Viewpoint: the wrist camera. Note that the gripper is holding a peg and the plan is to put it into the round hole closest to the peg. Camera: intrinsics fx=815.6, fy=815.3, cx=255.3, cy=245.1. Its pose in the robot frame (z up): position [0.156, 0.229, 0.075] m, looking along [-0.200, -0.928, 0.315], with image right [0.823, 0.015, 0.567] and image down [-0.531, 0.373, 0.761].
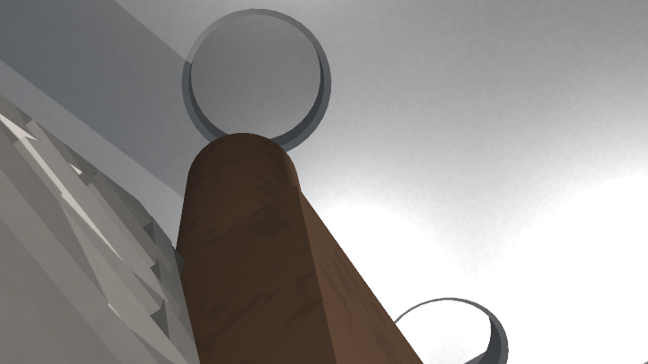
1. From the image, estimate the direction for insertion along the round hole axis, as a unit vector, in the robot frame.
[0.00, -1.00, 0.00]
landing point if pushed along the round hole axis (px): [242, 178]

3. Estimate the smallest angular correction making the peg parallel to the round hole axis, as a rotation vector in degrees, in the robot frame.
[-1, 0, 0]

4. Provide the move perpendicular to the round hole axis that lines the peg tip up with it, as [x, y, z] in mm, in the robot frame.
[9.8, 0.0, -10.5]

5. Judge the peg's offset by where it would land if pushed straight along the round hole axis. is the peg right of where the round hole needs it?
no
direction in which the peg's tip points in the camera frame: [-0.03, -0.39, 0.92]

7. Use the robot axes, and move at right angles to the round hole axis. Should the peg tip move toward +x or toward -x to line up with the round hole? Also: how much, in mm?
+x, 9.8 mm

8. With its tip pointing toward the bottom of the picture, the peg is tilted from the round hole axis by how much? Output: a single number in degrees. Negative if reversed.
-1.1

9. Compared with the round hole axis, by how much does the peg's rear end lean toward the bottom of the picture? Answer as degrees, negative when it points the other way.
1.1
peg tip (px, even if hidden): [242, 184]

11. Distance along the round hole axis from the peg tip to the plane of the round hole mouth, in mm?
Unclear when looking along the axis: about 0 to 10 mm. A look from the side would help.
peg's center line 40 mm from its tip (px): [246, 305]

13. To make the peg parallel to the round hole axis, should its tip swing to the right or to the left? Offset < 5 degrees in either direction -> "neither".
neither

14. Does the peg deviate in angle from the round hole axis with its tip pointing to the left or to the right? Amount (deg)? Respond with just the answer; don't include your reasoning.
left, 0.6 degrees
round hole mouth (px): [256, 86]
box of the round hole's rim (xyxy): [188, 15, 324, 152]

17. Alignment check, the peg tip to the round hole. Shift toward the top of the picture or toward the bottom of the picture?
up
